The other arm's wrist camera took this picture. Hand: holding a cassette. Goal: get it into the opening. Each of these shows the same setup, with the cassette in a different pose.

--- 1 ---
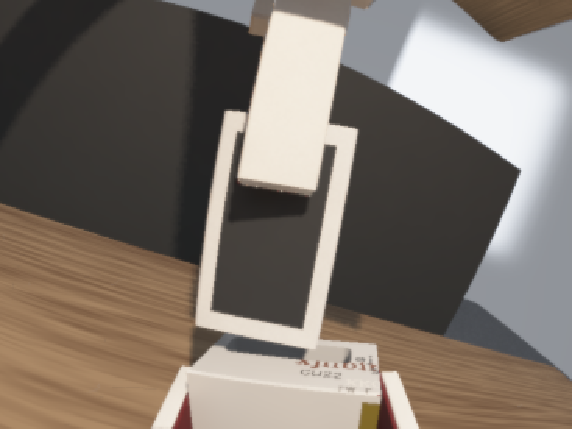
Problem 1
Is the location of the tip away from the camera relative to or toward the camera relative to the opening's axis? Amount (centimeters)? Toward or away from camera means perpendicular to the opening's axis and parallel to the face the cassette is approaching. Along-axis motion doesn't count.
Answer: toward, 0.4 cm
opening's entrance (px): (288, 349)
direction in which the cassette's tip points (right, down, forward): [-0.18, 0.96, 0.21]

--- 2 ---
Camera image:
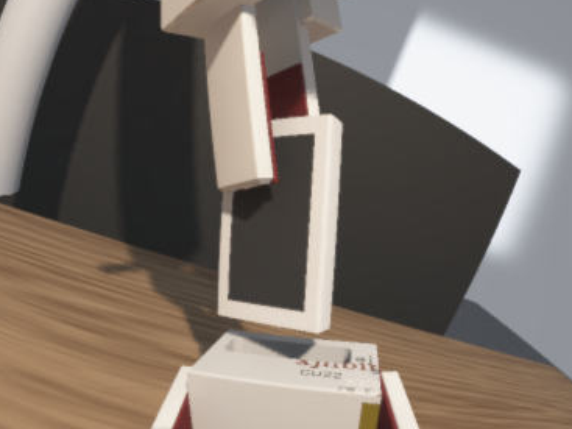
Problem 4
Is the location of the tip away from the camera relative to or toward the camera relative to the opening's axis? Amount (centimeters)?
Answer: away, 0.1 cm
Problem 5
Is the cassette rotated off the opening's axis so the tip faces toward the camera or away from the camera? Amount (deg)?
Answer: toward, 6°
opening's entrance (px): (288, 349)
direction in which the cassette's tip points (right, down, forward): [-0.06, 0.99, 0.11]

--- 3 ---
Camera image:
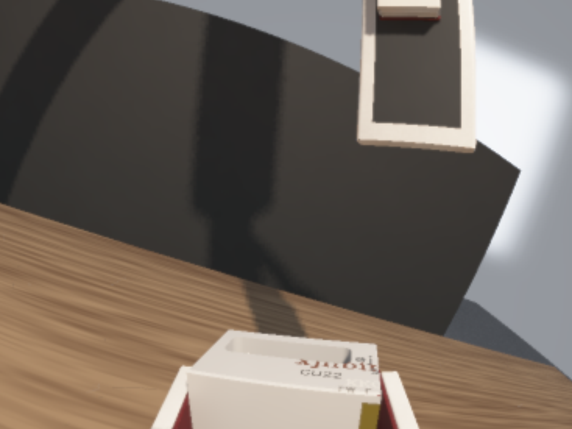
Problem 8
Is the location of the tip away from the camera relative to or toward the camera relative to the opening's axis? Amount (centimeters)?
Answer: away, 0.8 cm
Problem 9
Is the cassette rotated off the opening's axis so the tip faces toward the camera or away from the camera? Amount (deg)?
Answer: toward, 1°
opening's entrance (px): (288, 349)
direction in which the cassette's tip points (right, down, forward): [-0.06, 0.98, 0.20]

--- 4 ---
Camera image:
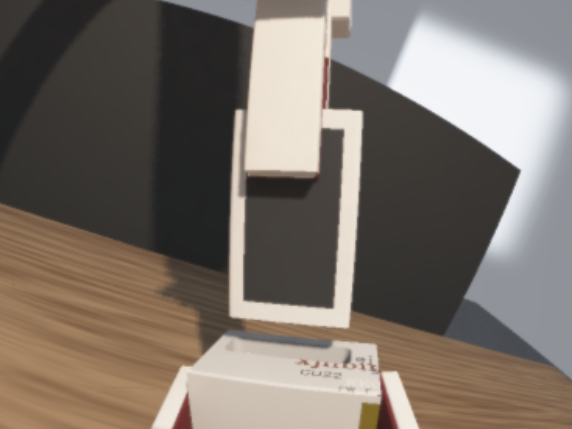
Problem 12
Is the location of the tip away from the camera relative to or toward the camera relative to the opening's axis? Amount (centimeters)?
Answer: 0.0 cm
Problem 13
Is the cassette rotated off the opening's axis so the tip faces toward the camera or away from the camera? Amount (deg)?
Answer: 0°
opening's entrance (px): (288, 349)
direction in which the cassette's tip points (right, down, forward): [-0.05, 0.98, 0.22]
